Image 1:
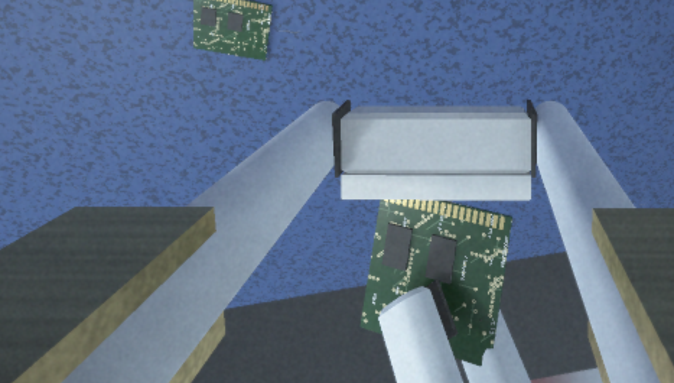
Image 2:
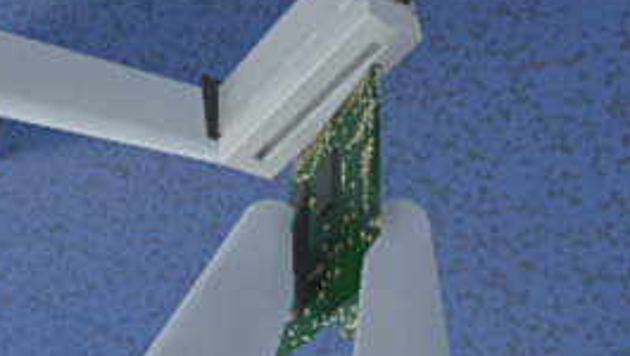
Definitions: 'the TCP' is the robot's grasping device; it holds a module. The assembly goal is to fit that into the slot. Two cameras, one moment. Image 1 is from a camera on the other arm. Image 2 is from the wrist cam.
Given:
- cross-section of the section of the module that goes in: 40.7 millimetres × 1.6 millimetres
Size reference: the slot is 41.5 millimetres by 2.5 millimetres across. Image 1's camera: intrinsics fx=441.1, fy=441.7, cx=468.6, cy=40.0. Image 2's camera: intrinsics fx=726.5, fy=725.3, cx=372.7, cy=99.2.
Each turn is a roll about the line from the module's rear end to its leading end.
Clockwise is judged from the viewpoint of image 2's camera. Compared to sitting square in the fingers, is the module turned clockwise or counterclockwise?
clockwise
